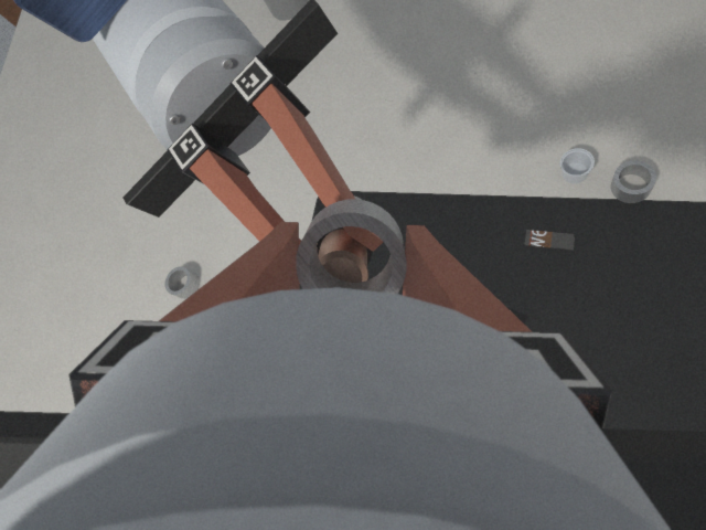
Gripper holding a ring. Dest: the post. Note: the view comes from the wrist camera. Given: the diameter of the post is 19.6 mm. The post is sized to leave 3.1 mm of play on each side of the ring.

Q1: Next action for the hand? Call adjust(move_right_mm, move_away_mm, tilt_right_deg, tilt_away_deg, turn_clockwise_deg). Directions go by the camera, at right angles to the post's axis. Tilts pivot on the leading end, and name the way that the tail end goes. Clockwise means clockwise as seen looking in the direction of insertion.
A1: adjust(-3.8, 11.9, 2, 0, 0)
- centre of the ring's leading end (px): (353, 248)
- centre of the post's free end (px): (340, 278)
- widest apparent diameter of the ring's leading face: 99 px
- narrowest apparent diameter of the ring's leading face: 94 px
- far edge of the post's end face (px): (338, 298)
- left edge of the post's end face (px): (318, 276)
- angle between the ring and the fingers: 2°
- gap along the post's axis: 0.7 mm
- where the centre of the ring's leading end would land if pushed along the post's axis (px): (353, 247)
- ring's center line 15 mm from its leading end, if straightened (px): (353, 262)
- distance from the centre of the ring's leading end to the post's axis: 12.5 mm
